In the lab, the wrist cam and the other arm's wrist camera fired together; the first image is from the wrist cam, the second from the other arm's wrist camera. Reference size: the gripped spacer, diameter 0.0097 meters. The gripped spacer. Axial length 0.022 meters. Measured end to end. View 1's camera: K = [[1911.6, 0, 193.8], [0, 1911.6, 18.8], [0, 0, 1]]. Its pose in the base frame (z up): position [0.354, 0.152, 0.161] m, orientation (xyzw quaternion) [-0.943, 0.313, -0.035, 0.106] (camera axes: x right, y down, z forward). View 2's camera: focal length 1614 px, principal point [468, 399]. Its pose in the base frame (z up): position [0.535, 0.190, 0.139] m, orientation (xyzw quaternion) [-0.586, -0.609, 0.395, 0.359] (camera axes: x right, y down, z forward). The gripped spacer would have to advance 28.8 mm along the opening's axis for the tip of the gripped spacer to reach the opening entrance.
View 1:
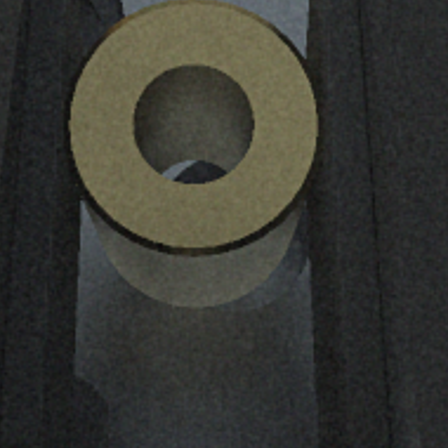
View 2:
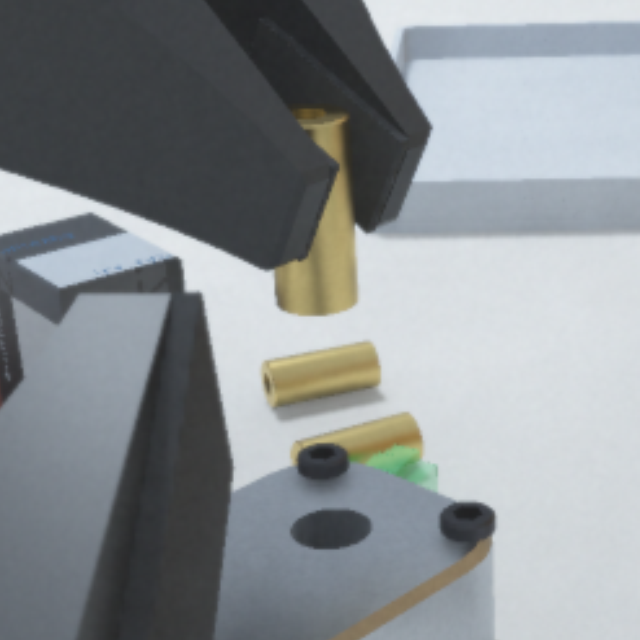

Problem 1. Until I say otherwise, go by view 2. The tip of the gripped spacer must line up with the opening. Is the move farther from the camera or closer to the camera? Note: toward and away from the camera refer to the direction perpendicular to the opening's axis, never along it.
Closer
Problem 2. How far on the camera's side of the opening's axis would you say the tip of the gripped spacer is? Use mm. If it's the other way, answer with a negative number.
-3
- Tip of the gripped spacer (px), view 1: [195, 206]
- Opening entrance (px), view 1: [233, 231]
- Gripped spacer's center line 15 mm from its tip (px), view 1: [194, 155]
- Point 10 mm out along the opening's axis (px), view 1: [236, 211]
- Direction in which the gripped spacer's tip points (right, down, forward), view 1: [0.00, 0.23, 0.97]
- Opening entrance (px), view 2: [331, 528]
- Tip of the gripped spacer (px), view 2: [317, 300]
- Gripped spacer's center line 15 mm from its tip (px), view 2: [309, 177]
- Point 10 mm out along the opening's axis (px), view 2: [326, 456]
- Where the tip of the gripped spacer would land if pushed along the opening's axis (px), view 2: [332, 515]
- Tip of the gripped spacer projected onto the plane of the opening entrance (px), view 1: [195, 264]
